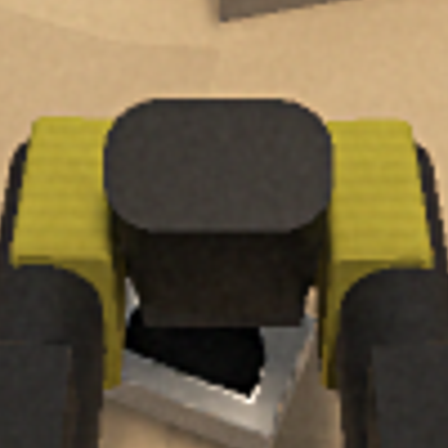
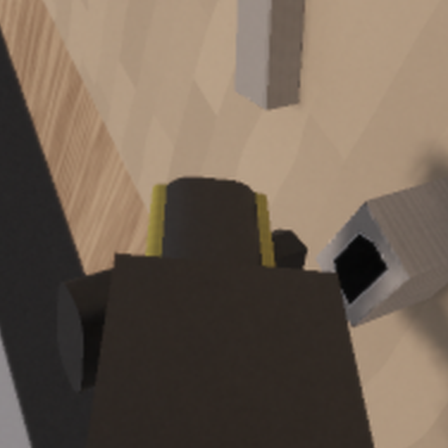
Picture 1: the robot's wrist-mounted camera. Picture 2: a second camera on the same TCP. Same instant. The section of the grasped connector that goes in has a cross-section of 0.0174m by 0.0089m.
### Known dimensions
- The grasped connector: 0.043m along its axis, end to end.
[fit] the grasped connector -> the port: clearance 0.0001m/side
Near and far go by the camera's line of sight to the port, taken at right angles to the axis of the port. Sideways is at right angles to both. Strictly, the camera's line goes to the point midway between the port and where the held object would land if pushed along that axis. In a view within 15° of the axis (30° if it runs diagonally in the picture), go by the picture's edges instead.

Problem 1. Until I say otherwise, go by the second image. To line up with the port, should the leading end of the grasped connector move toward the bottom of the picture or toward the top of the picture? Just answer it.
Down
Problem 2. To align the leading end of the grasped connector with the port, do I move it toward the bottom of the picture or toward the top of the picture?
Down
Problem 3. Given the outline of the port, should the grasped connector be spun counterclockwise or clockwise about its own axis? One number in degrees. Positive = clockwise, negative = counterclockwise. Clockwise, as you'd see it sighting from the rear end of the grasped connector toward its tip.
+22
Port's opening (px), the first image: [197, 339]
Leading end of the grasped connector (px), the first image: [223, 289]
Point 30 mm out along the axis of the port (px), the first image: [186, 278]
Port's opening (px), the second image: [357, 267]
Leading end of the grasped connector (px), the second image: [287, 267]
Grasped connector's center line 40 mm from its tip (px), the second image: [87, 332]
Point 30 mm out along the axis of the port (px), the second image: [227, 311]
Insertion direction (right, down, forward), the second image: [0.87, -0.16, 0.47]
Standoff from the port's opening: 15.9 mm
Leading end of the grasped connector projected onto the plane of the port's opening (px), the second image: [353, 246]
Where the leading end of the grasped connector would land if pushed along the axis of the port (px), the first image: [226, 320]
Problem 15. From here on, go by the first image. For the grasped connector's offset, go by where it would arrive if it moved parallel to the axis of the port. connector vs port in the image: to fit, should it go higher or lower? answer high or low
low
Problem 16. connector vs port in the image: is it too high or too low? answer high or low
high
